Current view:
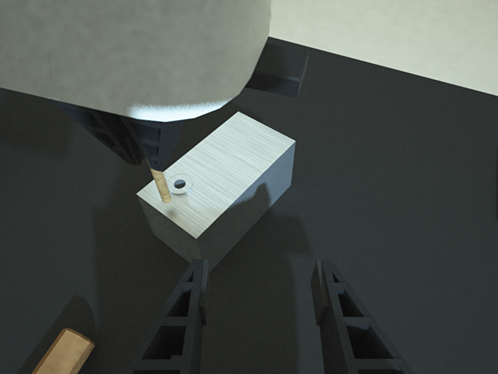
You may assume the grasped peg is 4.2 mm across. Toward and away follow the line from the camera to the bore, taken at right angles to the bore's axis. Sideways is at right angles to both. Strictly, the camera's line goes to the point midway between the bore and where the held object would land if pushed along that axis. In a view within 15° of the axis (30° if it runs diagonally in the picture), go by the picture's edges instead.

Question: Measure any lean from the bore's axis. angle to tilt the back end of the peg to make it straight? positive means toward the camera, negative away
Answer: -5.5°

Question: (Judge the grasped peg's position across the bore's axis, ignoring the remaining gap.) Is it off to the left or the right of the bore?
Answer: left

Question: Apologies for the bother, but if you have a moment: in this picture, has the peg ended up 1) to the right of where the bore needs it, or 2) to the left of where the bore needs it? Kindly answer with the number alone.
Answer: 2

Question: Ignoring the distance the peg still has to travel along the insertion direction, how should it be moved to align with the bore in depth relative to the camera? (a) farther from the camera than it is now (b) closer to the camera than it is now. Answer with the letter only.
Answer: a

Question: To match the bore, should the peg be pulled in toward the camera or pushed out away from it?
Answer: Pushed out
